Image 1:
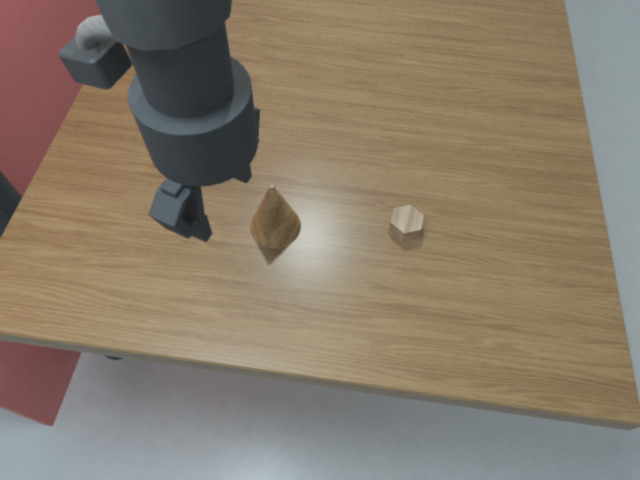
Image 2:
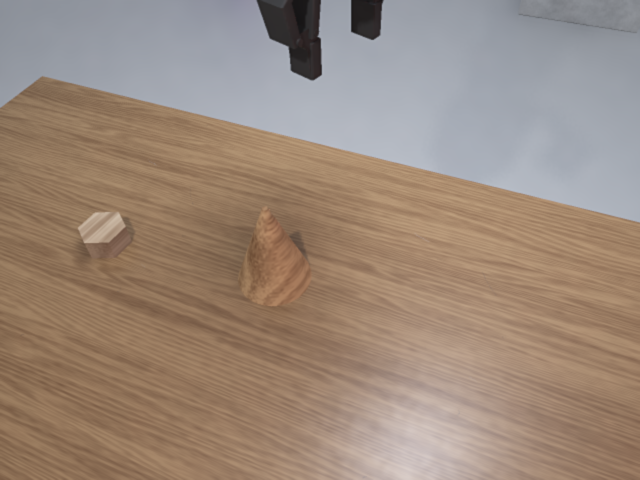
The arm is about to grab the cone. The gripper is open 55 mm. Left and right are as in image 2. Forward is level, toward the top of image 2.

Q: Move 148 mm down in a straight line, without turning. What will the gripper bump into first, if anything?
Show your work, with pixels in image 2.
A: Path of the gripper's tip: (337, 52) to (338, 202)
Height above the table: 164 mm to 16 mm
Nothing is in the way.
Answer: Nothing
